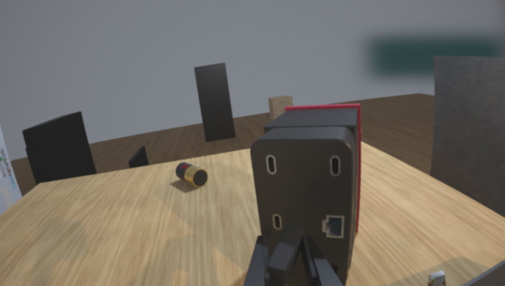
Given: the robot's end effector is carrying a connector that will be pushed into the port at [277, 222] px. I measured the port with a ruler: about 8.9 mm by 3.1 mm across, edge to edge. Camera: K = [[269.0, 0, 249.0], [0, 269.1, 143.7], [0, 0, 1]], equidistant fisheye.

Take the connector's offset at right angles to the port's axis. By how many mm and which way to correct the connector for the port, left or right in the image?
12.0 mm left
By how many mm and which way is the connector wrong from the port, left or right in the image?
12.0 mm right
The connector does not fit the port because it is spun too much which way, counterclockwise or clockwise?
clockwise
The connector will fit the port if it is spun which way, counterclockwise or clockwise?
counterclockwise
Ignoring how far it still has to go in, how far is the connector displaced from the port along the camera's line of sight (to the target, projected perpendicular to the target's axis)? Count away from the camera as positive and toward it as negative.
-10.6 mm
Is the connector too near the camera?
Yes
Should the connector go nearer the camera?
No
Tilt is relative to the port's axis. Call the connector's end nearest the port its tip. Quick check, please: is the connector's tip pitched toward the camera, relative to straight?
No
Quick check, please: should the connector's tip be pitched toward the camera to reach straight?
Yes
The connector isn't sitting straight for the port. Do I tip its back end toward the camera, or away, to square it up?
Away
